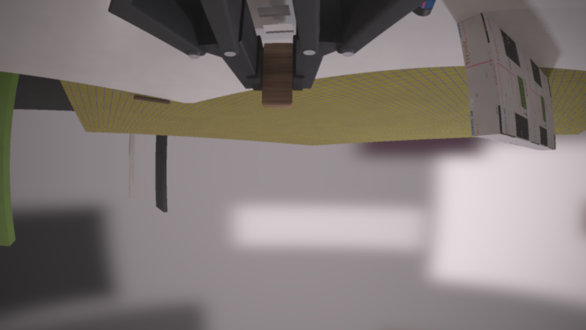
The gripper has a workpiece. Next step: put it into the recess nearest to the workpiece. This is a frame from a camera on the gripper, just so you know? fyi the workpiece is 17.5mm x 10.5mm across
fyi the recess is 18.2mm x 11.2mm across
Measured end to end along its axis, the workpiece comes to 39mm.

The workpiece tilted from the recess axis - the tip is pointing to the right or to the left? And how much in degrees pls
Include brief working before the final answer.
Tip at [278, 45]
30 mm back along its center line: [277, 90]
If it were straight, that would be at [277, 90]
The difference has a component of 0.0 px to the right
At about 1.68 px/mm, that's 0.0 / 1.68 = 0.0 mm
Its back end leans asin(0.0 / 30) = 0° that way
=> 0°

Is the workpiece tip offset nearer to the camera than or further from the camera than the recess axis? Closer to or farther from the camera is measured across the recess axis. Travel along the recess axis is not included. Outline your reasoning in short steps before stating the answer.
Tip at [278, 45], recess at [278, 28]
Gap along the axis ≈ 11.2 mm
Pushed straight in, it lands at [279, 30]
Its miss has a component of 2.0 px further from the camera
Scale that way ≈ 0.75 px/mm
Offset = 2.0 / 0.75 = 2.7 mm
=> further

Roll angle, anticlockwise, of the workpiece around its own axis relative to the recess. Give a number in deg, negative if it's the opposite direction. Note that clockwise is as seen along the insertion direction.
-5

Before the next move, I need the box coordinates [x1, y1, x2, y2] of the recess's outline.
[262, 23, 293, 33]

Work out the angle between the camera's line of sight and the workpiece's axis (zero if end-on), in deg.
64°

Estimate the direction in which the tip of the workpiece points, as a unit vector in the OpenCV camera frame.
[0.01, -1.00, 0.00]

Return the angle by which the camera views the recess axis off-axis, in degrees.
60°

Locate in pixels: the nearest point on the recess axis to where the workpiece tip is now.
[278, 44]
